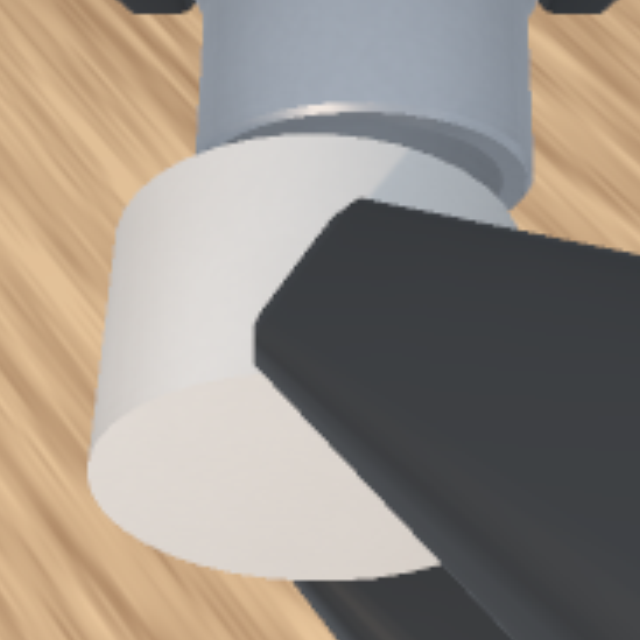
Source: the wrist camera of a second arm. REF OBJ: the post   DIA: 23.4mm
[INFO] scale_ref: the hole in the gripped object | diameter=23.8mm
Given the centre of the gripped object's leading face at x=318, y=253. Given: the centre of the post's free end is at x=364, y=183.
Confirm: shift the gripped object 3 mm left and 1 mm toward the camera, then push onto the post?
Not yet. That move goes the wrong way. Tilt the gripped object's rear end 11° away from the camera, pivoting on its leading end. Shift the gripped object 3 mm right and 1 mm toward the camera. Then slide it straight on.
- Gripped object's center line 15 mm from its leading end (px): x=311, y=455
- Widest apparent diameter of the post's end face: 325 px
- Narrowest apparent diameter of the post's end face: 133 px
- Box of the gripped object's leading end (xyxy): [116, 130, 521, 357]
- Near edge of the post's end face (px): x=367, y=112
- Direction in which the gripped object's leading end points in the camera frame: [0.01, -0.74, 0.68]
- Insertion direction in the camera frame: [0.01, -0.86, 0.51]
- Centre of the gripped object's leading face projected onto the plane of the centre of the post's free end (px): x=320, y=188
